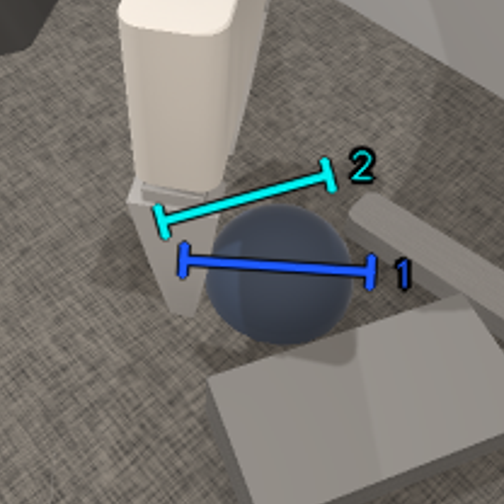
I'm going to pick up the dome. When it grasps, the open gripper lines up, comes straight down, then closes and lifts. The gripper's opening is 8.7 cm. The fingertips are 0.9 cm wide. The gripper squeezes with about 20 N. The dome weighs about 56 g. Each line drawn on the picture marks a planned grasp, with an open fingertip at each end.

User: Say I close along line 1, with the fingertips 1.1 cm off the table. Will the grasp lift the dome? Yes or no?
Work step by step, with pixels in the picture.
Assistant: Open fingertips: [183, 260] and [370, 272]
Way in: clear.
The fingers overlap it by 2.5 cm from their tips.
Width at the pads: 6.7 cm
Once gripped, the pads press on it about 20° from head-on.
Weight: about 56 g
Center of mass: [281, 262], 0.1 cm horizontally from the middle of where it's gripped
The pads can hold that.
Answer: Yes
